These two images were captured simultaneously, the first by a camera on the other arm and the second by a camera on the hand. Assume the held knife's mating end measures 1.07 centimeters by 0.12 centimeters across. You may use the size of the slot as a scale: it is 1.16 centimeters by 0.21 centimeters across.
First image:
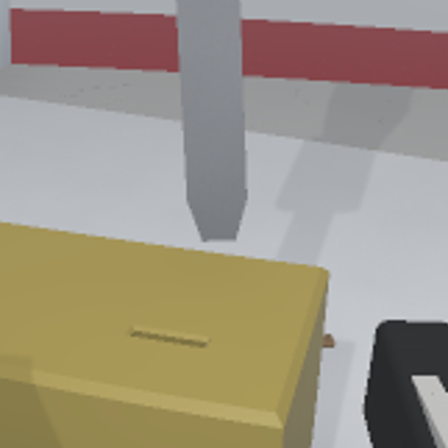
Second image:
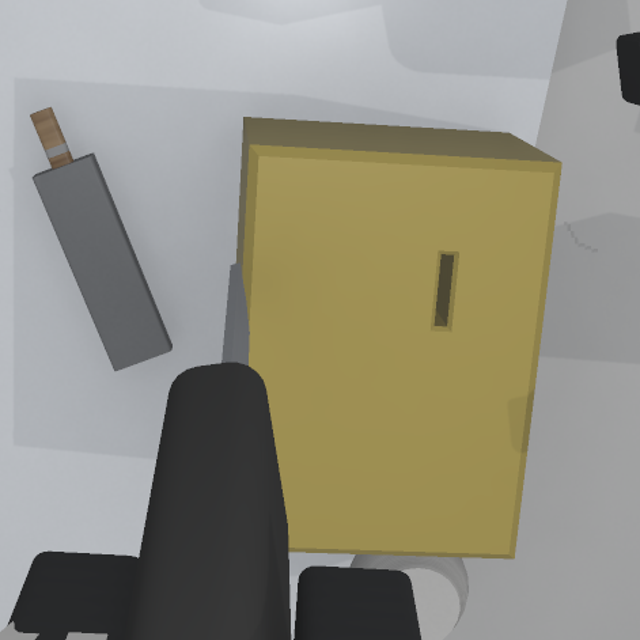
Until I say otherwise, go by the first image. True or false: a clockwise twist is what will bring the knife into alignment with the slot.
True
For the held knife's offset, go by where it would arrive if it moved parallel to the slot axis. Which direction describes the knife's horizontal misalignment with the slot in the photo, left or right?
Right
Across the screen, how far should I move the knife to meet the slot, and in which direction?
7.9 mm to the left
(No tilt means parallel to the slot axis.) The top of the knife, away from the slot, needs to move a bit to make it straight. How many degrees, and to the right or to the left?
4.5° to the right
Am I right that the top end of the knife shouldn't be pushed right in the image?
No
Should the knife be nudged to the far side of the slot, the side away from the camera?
No
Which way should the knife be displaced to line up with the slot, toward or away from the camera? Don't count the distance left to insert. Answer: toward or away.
toward
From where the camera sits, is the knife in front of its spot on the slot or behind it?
behind
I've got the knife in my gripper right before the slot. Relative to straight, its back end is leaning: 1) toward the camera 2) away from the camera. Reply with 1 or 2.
2
